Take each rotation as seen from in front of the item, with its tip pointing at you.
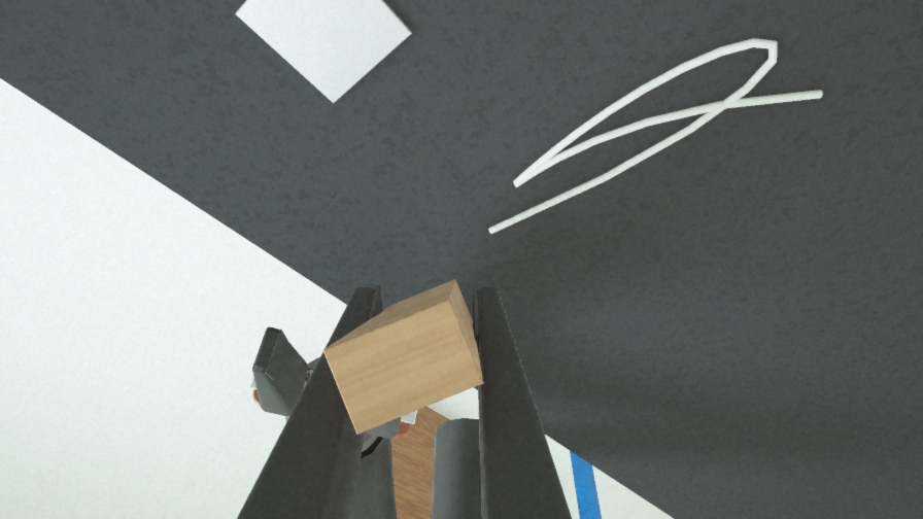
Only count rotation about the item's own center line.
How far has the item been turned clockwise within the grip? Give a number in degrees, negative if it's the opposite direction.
22
